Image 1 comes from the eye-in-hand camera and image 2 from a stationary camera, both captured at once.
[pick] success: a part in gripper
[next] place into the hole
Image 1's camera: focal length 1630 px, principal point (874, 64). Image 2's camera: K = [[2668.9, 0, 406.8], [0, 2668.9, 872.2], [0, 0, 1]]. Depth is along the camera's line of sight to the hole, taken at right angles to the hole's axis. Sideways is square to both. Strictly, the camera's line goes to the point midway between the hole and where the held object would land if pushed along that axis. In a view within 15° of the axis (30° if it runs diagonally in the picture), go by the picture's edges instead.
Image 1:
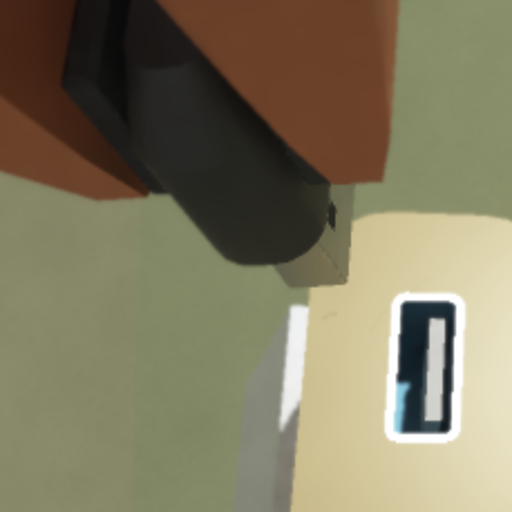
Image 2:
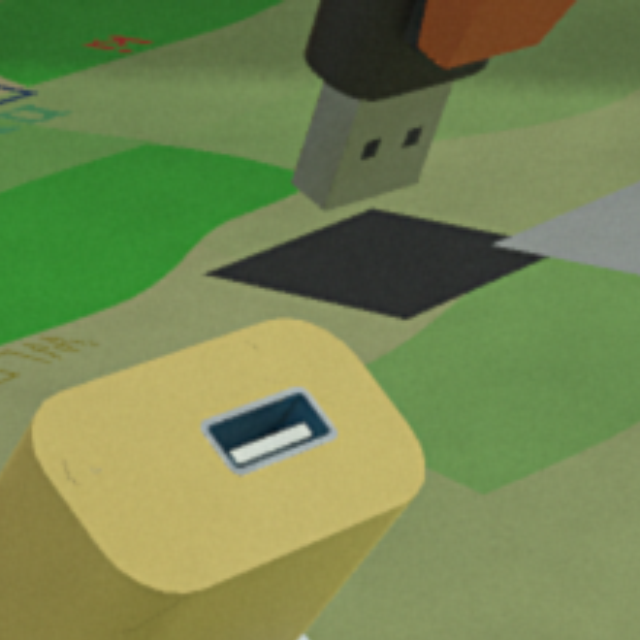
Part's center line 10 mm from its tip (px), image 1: (287, 160)
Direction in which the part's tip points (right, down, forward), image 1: [-0.02, 0.49, 0.87]
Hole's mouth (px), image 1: (425, 366)
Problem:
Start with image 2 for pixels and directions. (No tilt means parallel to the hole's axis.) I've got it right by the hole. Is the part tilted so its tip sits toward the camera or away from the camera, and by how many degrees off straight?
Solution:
Tip toward the camera, 7°
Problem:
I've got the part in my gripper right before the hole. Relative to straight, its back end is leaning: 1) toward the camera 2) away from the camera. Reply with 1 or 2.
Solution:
2
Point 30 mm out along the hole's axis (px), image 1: (448, 233)
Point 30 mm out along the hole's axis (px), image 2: (424, 214)
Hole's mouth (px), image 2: (269, 430)
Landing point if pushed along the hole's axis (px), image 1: (323, 315)
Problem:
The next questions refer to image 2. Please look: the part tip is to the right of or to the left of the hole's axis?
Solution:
Left
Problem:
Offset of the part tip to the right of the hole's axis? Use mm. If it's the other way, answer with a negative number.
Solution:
-6.2
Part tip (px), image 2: (354, 184)
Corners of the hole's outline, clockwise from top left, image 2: (204, 427), (301, 391), (332, 433), (236, 470)
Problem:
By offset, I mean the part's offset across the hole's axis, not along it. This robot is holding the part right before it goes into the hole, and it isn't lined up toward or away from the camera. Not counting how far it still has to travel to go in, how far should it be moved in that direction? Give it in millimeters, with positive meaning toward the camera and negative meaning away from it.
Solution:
+8.0 mm
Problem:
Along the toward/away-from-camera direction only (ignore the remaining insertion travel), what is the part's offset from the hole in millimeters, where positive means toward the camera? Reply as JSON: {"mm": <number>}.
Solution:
{"mm": -8.0}
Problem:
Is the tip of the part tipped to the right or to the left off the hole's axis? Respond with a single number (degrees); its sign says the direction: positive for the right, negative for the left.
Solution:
+13
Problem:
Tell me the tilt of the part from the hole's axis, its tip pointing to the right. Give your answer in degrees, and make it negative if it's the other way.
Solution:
+13
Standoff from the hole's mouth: 21.8 mm
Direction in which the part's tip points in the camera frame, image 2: [-0.30, 0.67, 0.68]
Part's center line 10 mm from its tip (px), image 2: (388, 84)
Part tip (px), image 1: (324, 216)
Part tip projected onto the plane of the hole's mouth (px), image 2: (248, 340)
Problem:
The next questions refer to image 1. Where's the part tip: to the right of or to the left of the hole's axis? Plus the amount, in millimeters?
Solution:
9.1 mm left
